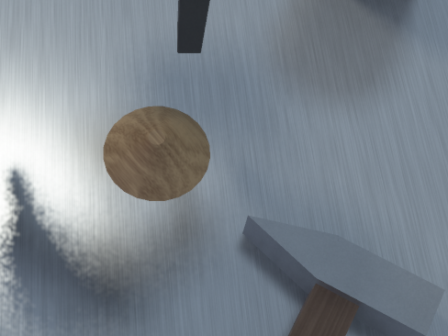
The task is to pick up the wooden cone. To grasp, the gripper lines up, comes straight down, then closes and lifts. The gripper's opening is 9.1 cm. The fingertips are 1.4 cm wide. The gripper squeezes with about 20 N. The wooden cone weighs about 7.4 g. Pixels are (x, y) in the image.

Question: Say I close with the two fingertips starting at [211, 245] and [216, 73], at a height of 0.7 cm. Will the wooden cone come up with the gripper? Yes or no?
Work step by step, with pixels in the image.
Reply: Way in: clear.
Between the pads: nothing. They close 0.4 cm short of it.
Answer: No
